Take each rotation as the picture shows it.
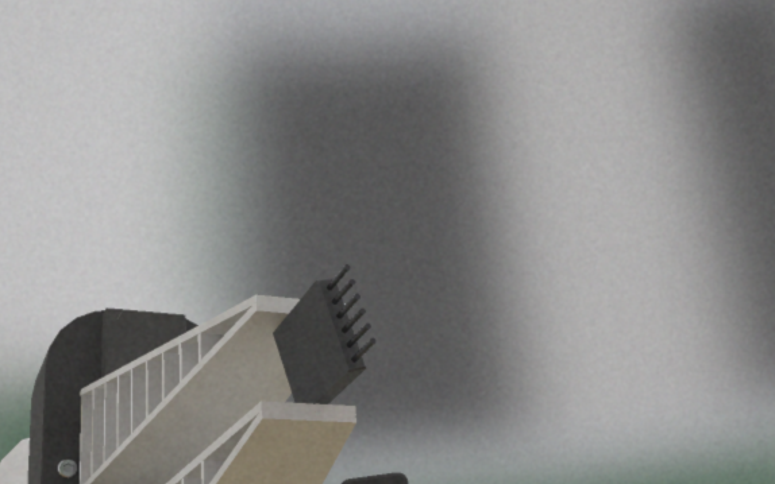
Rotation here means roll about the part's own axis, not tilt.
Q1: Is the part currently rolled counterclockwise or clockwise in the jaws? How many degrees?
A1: Counterclockwise, 15°
